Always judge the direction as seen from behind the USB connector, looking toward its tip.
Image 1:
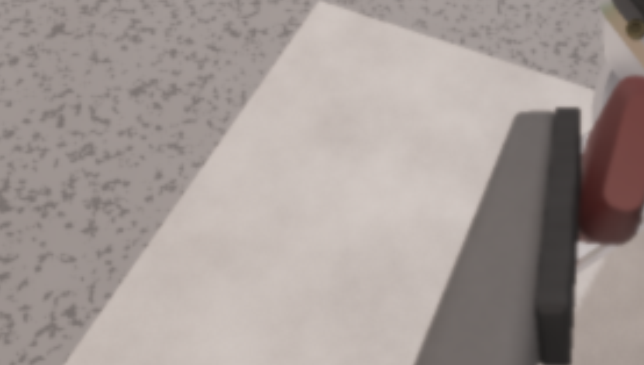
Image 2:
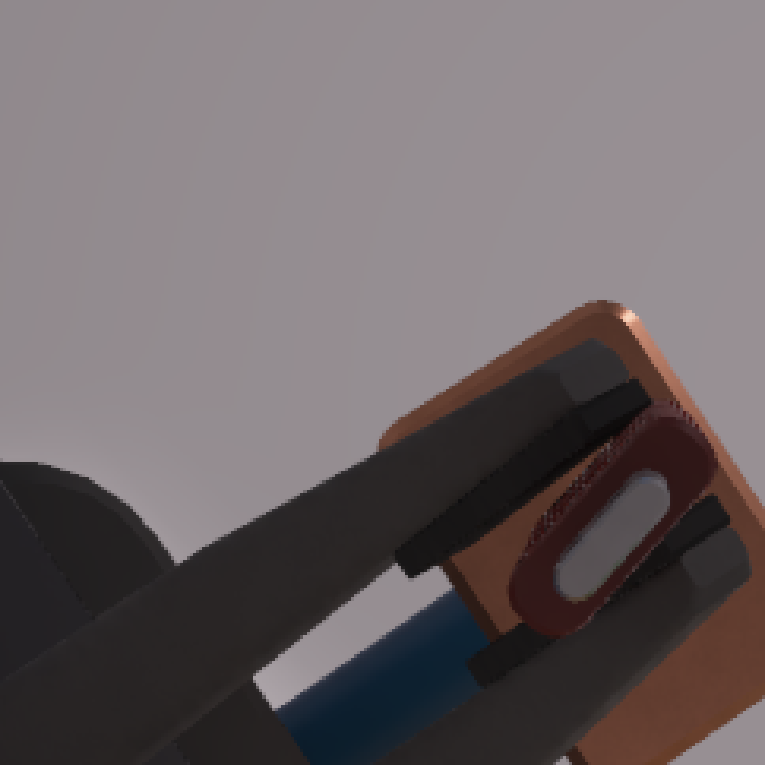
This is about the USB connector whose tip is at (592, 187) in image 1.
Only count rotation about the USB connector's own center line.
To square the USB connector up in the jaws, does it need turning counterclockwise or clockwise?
Counterclockwise
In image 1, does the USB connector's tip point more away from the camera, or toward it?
Away
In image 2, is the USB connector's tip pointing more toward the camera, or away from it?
Toward
